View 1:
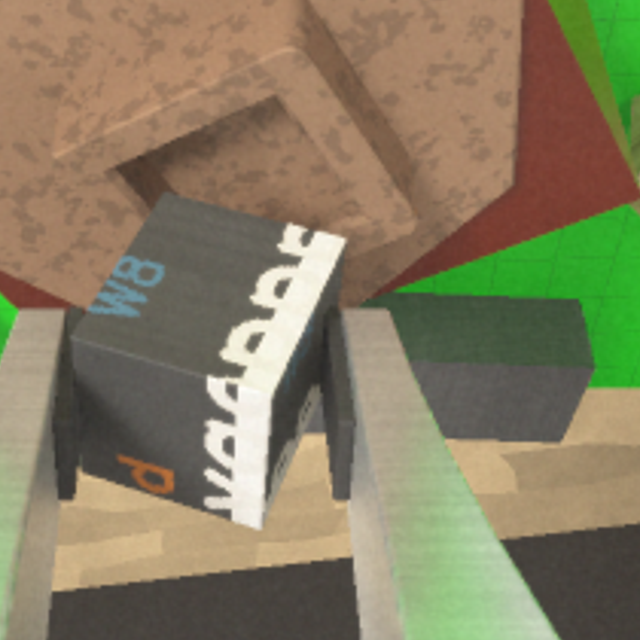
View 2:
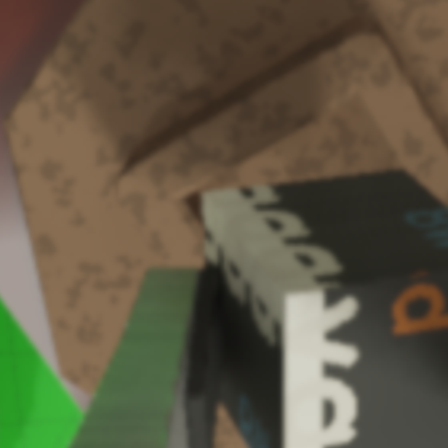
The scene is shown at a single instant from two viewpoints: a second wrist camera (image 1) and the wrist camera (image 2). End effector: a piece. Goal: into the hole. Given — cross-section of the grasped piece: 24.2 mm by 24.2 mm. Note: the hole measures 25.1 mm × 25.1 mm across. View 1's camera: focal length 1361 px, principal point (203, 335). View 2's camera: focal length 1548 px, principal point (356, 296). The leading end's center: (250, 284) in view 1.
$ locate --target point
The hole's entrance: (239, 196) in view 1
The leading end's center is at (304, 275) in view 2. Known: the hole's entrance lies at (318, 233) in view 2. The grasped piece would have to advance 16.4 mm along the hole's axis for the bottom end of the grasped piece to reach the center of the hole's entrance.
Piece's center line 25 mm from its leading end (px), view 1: (179, 416)
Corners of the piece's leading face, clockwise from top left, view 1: (165, 190), (347, 237), (330, 373), (165, 326)
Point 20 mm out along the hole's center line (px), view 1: (241, 305)
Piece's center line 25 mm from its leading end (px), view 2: (384, 370)
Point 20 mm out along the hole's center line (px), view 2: (314, 284)
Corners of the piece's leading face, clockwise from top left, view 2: (202, 191), (403, 167), (397, 351), (207, 382)
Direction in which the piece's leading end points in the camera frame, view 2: [-0.36, -0.40, 0.84]
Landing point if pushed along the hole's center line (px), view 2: (308, 234)
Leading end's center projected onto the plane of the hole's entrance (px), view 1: (247, 196)
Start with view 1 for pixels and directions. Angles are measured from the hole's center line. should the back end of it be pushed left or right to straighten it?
right
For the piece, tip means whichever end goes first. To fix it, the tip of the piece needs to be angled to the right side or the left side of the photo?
It needs to be angled to the left side.
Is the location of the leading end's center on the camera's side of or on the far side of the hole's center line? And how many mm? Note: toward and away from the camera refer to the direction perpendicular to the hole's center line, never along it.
0.0 mm
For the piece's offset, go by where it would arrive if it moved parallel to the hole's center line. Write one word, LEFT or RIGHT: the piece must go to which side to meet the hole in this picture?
LEFT
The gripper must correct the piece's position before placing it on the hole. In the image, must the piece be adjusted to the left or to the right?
To the left
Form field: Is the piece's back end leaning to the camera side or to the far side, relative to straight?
The back end leans 7° to the camera side.
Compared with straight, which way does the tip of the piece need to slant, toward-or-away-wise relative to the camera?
Toward the camera
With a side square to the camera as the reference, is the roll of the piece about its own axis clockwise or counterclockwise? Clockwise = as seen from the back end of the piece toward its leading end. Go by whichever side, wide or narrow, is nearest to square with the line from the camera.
Counterclockwise
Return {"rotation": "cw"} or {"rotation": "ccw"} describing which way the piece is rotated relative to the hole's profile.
{"rotation": "cw"}
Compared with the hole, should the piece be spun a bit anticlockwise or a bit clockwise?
anticlockwise
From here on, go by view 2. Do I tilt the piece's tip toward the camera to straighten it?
No.
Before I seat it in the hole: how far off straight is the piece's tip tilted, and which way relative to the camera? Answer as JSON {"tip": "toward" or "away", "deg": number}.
{"tip": "toward", "deg": 4}
